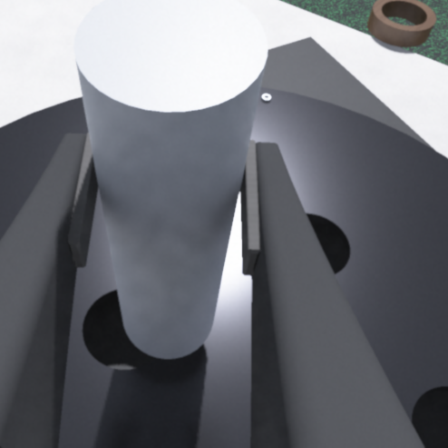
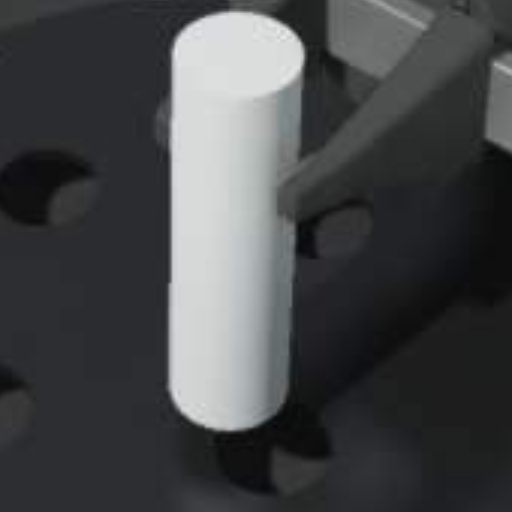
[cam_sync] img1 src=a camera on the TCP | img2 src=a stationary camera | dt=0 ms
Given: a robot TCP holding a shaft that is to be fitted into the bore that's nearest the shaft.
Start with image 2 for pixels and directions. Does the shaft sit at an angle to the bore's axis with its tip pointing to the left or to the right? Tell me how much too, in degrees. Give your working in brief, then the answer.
Tip at (228, 384)
50 mm back along its center line: (233, 222)
If it were straight, that would be at (220, 232)
The difference has a component of 13.3 px to the right
At about 4.7 px/mm, that's 13.3 / 4.7 = 2.8 mm
Its tail end leans asin(2.8 / 50) = 3° that way, so its tip points to the left
So: Left, 3°
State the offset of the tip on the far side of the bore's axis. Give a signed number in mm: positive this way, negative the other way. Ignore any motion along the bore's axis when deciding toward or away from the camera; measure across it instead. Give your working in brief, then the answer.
Image 2: tip at (228, 384), bore at (273, 446)
Image 1: tip at (168, 313), bore at (126, 326)
Let g be the gap along the axis, d the offset away from image 2's camera, and s the offset to the right in image 2
s ≈ -9.3 mm
In image 2 it looks 13.7 mm out along the axis: 0.61 g + 0.79 d + 0.01 s = 13.7
In image 1 it looks 2.2 mm out along the axis: 0.43 g - 0.78 d - 0.45 s = 2.2
Solving: g = 11.3 mm, d = 8.8 mm
So: 8.8
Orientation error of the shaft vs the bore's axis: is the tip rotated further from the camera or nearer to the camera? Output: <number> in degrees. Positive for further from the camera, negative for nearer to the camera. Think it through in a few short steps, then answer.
If it were straight, the shaft would be seen about 39° from end-on
It's seen about 42° from end-on
Its tail end leans 42 - 39 = 3° further from the camera, so its tip points nearer to the camera
So: -3
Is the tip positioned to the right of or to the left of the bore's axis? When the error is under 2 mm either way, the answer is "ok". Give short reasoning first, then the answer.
Tip at (228, 384), bore at (273, 446)
Gap along the axis ≈ 11.3 mm
Pushed straight in, it lands at (230, 416)
Its miss has a component of 41.2 px to the left
Scale that way ≈ 4.42 px/mm
Offset = 41.2 / 4.42 = 9.3 mm
So: Left
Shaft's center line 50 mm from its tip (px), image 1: (169, 222)
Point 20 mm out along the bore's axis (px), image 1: (122, 295)
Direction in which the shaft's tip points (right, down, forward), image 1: [-0.01, 0.56, 0.83]
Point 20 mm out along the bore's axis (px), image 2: (270, 388)
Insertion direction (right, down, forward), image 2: [0.05, 0.80, 0.60]
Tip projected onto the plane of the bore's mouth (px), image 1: (167, 330)
